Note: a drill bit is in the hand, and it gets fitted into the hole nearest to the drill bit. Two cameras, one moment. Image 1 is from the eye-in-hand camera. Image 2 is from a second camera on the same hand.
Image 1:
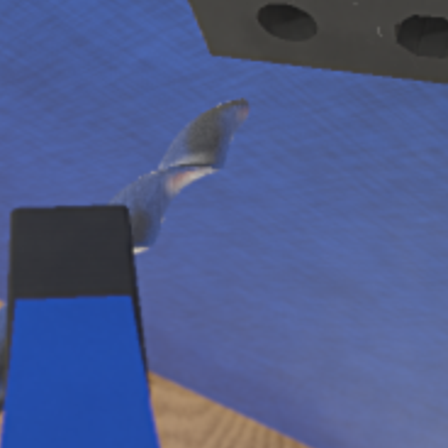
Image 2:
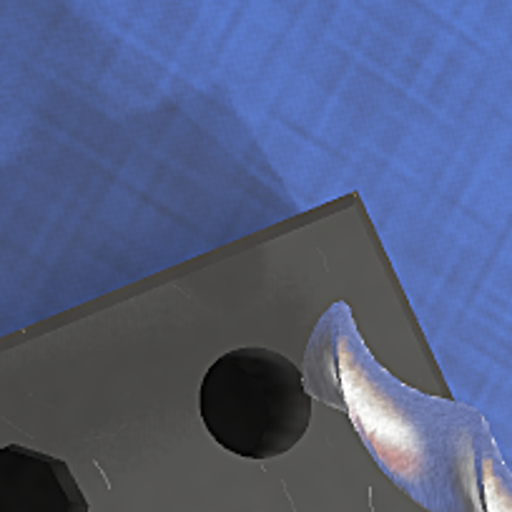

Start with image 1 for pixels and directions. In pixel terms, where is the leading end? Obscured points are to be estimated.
(232, 117)
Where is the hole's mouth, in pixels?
(286, 22)
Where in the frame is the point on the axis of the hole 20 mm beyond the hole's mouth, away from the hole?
(252, 124)
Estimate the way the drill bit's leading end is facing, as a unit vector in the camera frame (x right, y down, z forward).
[0.51, -0.59, 0.63]
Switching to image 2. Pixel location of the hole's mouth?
(256, 403)
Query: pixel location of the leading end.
(326, 349)
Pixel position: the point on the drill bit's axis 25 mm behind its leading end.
(473, 479)
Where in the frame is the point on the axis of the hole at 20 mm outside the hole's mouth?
(294, 394)
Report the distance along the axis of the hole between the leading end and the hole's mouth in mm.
18.1 mm
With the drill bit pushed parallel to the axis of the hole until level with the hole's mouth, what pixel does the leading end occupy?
(289, 361)
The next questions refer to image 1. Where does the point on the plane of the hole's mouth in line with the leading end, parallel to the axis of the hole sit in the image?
(263, 28)
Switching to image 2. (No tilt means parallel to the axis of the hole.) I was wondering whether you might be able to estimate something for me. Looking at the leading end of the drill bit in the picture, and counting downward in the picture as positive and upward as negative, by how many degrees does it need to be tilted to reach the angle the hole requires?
+27°
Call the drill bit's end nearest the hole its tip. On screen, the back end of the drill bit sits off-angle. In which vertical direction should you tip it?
Up
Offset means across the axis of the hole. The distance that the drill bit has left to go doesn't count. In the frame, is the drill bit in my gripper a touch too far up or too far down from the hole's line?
up
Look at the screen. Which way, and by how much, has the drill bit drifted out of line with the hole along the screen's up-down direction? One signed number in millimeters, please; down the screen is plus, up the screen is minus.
-4.2 mm
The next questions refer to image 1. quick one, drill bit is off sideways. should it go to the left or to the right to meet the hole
to the right
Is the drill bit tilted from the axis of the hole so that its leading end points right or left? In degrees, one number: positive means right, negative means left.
+15
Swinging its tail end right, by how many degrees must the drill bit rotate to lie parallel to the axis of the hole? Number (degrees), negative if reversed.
+15
